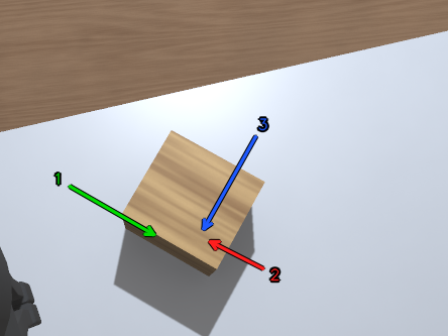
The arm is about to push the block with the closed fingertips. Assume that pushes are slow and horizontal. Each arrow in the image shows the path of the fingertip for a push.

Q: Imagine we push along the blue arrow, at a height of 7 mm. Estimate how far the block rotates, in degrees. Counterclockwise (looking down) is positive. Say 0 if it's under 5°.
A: -46
